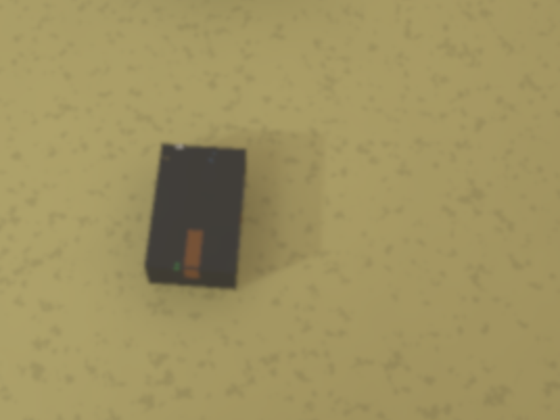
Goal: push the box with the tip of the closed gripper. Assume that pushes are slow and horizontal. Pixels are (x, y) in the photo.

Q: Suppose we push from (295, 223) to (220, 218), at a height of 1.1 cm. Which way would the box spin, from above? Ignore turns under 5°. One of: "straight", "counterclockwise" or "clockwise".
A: straight
